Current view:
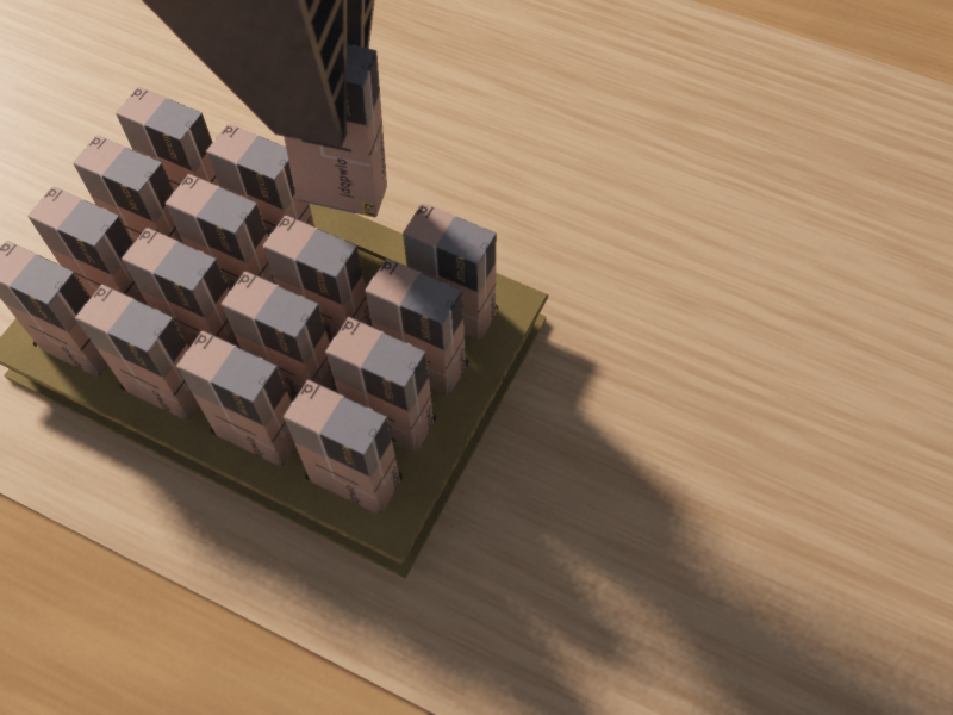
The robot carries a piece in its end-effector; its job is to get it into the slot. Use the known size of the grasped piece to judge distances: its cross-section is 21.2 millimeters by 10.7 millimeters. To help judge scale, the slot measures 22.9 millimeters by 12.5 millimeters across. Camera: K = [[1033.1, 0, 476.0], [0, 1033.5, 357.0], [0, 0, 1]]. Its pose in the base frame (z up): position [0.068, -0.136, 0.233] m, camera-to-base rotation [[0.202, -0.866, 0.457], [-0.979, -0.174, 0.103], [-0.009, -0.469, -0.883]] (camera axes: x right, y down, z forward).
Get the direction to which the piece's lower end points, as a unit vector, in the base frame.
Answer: [0.01, 0.04, -1.00]
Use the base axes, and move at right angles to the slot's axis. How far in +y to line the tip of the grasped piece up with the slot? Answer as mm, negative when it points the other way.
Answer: -1.9
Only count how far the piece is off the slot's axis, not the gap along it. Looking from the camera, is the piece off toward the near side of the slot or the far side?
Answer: Far side
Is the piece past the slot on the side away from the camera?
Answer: Yes
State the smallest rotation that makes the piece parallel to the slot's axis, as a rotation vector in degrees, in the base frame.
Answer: [-2, 1, 0]
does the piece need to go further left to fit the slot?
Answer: no
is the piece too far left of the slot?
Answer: yes
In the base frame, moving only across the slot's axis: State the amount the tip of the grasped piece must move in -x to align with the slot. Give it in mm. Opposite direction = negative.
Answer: 0.6
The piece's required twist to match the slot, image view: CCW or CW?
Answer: CW
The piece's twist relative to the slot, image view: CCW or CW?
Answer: CCW
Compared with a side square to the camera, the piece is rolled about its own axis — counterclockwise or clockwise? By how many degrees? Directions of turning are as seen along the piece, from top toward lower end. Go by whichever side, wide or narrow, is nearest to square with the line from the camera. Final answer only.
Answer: clockwise, 23.3°
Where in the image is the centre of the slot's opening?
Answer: x=363, y=268
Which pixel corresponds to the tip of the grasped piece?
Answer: x=342, y=193
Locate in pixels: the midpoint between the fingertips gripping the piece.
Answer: x=320, y=110
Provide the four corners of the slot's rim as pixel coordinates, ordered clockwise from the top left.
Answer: x=339, y=237, x=408, y=267, x=387, y=300, x=317, y=270
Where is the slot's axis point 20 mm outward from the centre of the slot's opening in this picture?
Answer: x=355, y=227
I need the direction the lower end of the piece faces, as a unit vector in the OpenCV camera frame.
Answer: [-0.03, 0.45, 0.89]
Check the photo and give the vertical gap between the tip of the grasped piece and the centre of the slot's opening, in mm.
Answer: 34.0 mm
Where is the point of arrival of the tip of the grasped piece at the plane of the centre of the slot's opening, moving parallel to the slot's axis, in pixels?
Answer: x=357, y=265
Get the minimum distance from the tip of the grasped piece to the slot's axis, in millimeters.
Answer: 2.0 mm
